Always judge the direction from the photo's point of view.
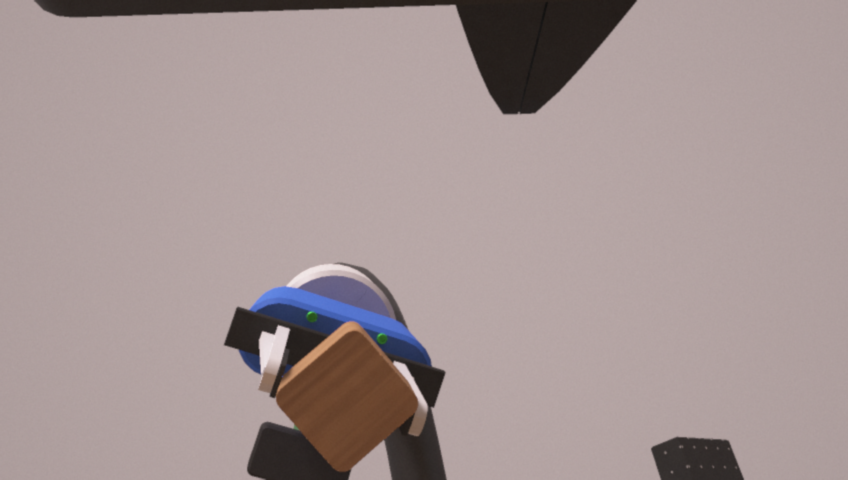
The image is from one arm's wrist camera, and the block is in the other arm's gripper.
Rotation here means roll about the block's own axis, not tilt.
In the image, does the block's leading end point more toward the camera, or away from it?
toward

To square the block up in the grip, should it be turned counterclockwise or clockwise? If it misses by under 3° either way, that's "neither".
counterclockwise
